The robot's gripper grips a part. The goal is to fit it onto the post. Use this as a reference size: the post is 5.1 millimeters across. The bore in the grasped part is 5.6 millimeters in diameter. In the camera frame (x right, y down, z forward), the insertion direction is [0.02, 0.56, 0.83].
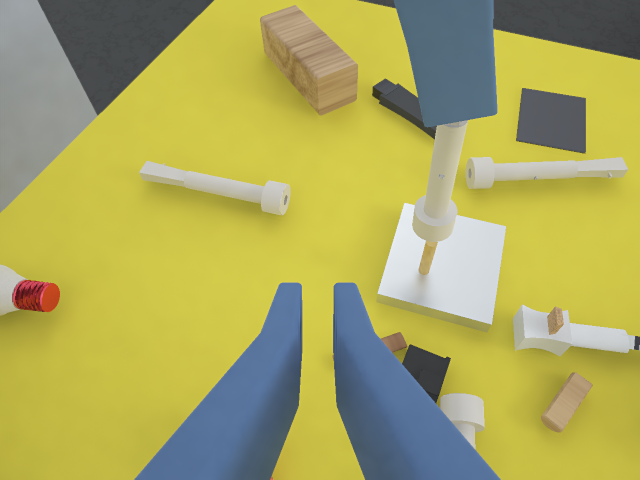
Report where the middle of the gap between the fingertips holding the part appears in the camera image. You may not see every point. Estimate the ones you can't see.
(457, 97)
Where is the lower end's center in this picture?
(432, 226)
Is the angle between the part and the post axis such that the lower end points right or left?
Right
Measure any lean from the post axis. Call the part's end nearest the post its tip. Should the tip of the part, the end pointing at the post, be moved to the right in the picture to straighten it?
No
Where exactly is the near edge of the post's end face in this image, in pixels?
(430, 246)
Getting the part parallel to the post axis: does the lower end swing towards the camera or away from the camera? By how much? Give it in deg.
Away, 1°
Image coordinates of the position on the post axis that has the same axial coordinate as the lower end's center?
(436, 226)
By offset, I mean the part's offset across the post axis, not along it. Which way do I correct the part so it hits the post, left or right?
right
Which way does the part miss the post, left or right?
left
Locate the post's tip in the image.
(431, 241)
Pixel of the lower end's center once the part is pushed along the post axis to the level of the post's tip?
(428, 241)
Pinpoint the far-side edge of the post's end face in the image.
(433, 237)
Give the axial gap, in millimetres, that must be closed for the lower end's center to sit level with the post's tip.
12 mm
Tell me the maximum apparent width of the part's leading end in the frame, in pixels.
41 px
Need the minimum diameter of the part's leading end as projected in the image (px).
31 px
